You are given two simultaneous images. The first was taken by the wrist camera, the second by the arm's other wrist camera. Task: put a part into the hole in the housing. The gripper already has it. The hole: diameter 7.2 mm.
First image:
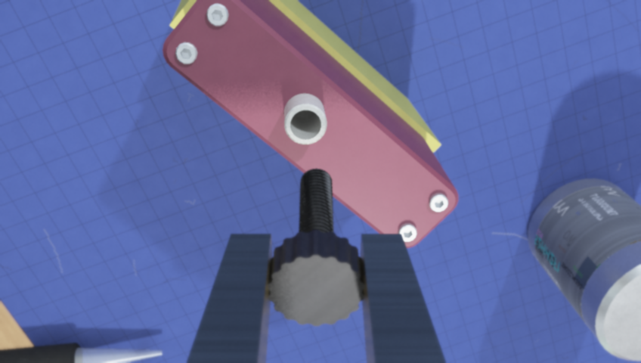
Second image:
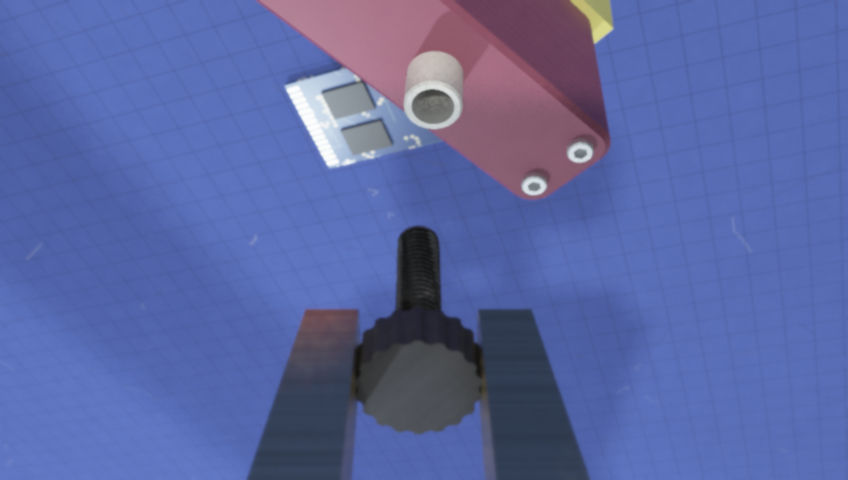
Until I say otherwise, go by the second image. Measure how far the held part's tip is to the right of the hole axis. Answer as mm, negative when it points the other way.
-0.7
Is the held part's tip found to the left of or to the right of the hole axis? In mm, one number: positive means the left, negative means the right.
0.7
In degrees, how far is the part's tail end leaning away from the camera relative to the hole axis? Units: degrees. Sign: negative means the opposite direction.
-11
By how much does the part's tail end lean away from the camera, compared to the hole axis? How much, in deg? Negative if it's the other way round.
-11
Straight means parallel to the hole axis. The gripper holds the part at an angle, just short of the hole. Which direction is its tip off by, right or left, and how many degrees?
Left, 2 degrees
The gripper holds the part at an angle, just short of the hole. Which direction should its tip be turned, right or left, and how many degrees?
Right, 2 degrees
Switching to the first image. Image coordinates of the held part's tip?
(316, 180)
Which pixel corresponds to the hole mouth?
(305, 125)
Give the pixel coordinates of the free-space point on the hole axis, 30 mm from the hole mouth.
(311, 175)
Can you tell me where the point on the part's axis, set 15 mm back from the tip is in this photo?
(316, 232)
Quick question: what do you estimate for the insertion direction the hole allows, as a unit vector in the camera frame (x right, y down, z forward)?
[-0.05, -0.39, 0.92]
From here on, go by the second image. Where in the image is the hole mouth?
(432, 106)
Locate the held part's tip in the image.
(418, 242)
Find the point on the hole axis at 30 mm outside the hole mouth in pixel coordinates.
(424, 234)
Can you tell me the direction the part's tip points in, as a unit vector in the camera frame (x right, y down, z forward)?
[0.00, -0.56, 0.83]
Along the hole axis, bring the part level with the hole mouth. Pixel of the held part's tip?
(428, 105)
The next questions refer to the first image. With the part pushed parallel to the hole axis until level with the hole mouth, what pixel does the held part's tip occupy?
(308, 126)
